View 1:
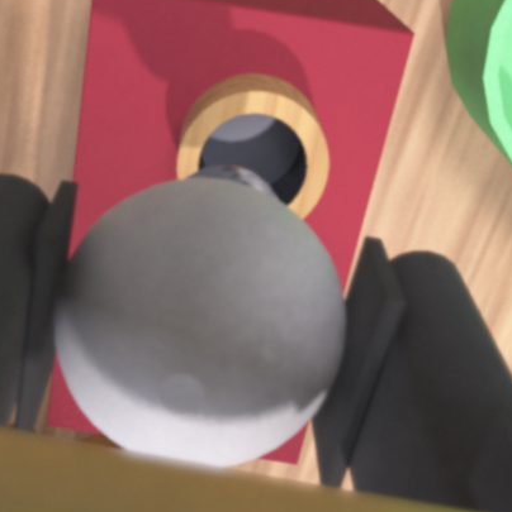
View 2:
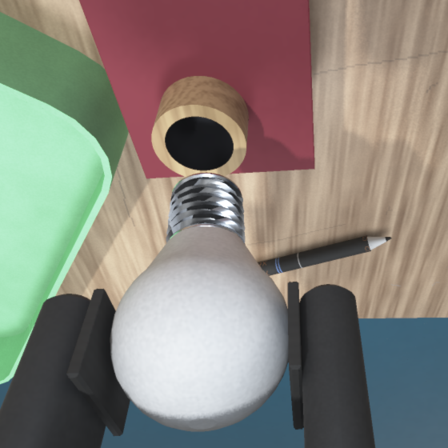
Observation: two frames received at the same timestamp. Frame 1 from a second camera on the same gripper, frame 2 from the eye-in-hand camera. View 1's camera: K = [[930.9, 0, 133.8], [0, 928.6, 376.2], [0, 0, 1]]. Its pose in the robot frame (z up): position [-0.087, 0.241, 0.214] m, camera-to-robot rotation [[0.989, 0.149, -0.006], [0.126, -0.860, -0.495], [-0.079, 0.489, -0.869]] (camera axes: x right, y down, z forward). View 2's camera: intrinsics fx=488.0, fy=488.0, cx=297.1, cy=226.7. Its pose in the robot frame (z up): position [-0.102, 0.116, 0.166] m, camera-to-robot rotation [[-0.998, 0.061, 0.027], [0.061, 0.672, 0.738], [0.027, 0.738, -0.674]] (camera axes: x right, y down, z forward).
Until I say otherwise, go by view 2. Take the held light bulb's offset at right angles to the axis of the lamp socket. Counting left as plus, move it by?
3.9 mm
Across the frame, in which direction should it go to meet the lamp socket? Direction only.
left
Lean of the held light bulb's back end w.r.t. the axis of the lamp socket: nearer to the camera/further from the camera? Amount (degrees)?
1 degree nearer
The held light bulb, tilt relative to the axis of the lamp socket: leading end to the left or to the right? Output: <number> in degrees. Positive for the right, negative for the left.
-5
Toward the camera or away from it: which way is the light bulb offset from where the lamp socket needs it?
Toward
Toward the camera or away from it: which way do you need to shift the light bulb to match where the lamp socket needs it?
Away
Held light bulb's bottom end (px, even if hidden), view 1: x=223, y=218
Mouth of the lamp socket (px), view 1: x=252, y=168
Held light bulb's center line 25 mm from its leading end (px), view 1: x=208, y=284
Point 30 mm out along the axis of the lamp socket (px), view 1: x=259, y=231
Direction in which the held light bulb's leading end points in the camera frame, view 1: [0.16, -0.47, 0.87]
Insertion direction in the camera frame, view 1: [0.08, -0.49, 0.87]
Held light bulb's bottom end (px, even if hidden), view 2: x=207, y=197
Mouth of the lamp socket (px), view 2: x=199, y=144
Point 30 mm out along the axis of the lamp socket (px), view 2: x=185, y=227
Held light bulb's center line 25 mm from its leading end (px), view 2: x=205, y=284
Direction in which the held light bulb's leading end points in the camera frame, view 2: [-0.11, -0.73, 0.67]
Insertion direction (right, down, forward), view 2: [-0.03, -0.74, 0.67]
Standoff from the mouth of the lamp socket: 22.3 mm
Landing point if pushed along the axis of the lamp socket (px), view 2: x=215, y=139
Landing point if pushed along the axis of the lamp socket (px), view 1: x=223, y=173
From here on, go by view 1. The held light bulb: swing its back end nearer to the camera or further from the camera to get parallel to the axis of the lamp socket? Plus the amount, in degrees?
1 degree further
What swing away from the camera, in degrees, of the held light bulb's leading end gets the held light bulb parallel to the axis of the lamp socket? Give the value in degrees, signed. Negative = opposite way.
-1
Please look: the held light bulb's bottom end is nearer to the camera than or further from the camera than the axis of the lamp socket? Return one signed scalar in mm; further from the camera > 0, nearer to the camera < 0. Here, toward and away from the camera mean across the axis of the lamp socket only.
+0.5
